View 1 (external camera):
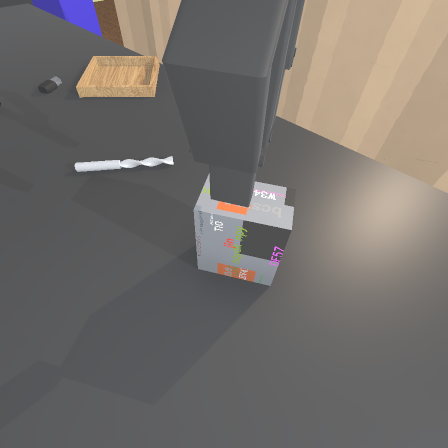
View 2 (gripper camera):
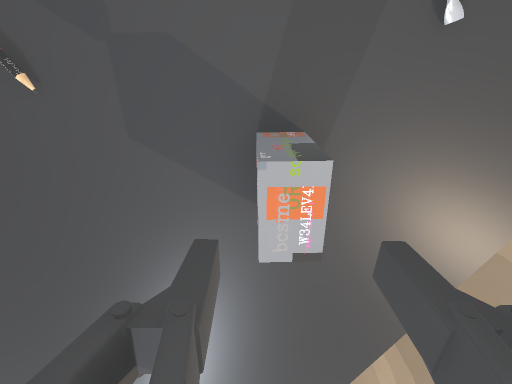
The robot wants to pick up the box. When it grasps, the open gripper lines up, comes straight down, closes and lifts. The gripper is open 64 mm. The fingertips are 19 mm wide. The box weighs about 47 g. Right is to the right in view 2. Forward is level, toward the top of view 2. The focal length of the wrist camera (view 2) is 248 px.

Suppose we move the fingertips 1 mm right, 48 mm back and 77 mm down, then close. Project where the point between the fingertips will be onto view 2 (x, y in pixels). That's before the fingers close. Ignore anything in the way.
(278, 243)

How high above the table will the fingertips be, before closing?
40 mm

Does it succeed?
No
